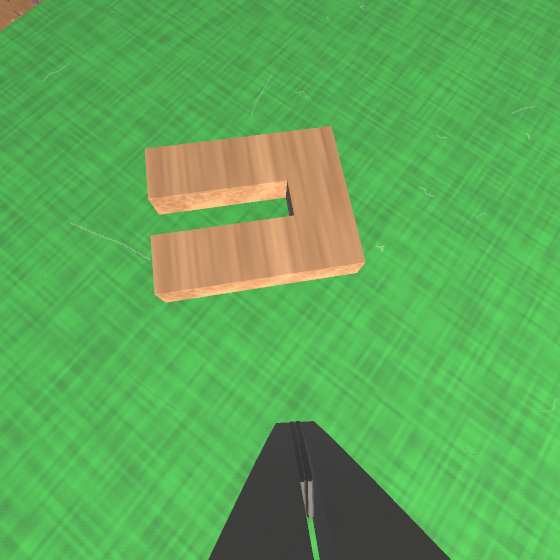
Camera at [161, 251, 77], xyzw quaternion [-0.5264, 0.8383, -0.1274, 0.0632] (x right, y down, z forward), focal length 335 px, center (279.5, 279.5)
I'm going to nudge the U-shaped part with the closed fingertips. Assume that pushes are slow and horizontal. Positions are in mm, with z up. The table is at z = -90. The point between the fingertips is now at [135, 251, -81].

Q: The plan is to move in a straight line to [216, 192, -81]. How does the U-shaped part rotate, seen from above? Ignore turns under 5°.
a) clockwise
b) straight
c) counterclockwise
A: c

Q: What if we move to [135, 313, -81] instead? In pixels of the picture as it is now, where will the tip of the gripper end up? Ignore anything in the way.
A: [161, 507]

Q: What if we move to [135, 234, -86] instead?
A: [328, 414]
